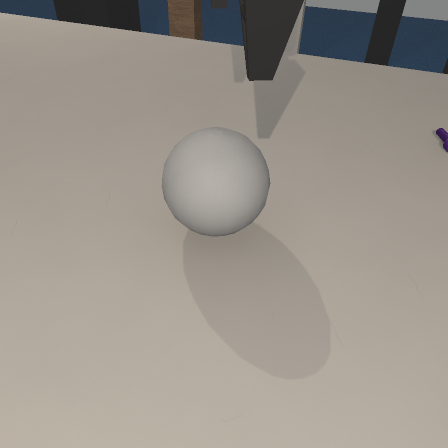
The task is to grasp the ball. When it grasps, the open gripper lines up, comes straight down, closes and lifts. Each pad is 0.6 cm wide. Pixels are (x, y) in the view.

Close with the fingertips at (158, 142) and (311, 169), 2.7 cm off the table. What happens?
A finger catches its edge, and pushes it aside.
